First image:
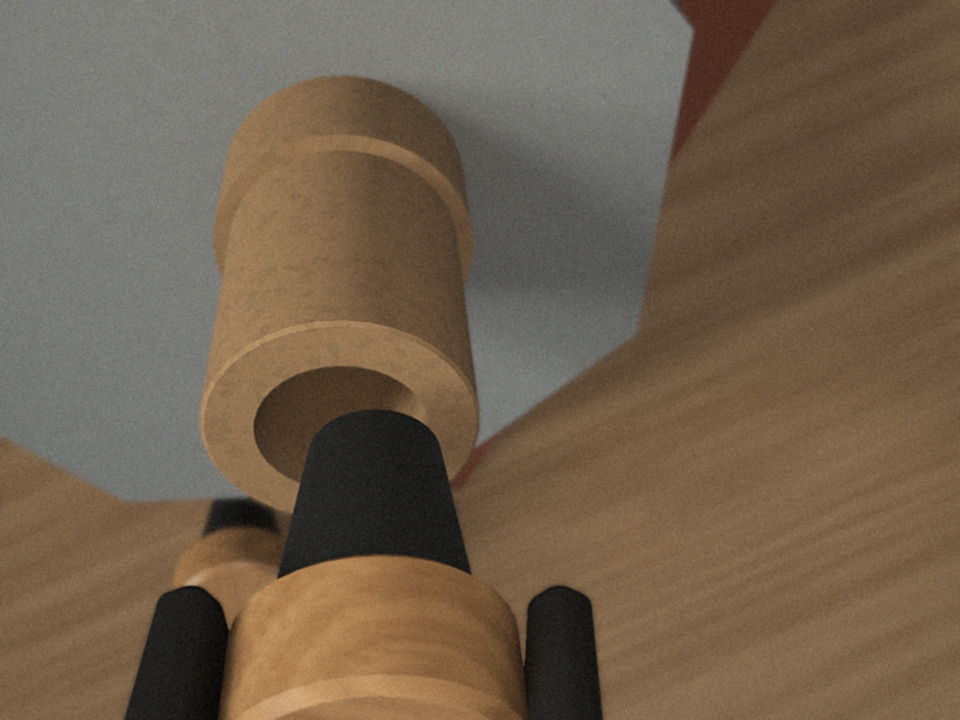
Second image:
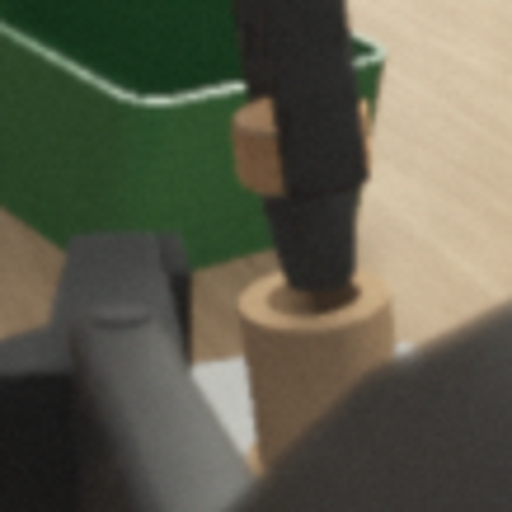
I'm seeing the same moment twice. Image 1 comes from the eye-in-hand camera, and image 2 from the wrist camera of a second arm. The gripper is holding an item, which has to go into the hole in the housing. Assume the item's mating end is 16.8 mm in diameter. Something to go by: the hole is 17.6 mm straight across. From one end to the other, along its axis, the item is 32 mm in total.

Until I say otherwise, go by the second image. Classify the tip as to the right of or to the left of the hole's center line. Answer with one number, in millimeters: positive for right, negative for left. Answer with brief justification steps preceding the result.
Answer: Tip at [320, 277], hole at [313, 295]
Gap along the axis ≈ 4.9 mm
Pushed straight in, it lands at [322, 302]
Its miss has a component of 9.0 px right
Scale that way ≈ 5.54 px/mm
Offset = 9.0 / 5.54 = 1.6 mm
So: 1.6

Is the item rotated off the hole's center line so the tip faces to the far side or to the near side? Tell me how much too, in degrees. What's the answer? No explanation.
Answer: near side, 1 degree

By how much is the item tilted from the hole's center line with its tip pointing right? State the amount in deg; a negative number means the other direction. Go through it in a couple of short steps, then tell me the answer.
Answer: Tip at [320, 277]
10 mm back along its center line: [313, 226]
If it were straight, that would be at [313, 226]
The difference has a component of 0.7 px left
At about 5.66 px/mm, that's 0.7 / 5.66 = 0.1 mm
Its tail end leans asin(0.1 / 10) = 1° that way, so its tip points right
So: 1

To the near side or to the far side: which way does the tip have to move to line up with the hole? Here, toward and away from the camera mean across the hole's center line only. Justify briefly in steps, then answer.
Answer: The second image: tip at [320, 277], hole at [313, 295]
The first image: tip at [375, 456], hole at [342, 431]
Let g be the gap along the axis, d the offset away from the second image's camera, and s the offset to the right in the second image
s ≈ 1.6 mm
In the second image it looks 3.2 mm out along the axis: 0.91 g + 0.42 d = 3.2
In the first image it looks 3.2 mm across the axis (right is positive): -1.0 d + 0.07 s = 3.2
Solving: g = 4.9 mm, d = -3.1 mm
So: far side
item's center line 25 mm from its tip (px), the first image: [375, 689]
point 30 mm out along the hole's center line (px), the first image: [338, 699]
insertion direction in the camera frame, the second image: [0.16, 0.93, 0.32]
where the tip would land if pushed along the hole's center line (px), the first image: [374, 421]
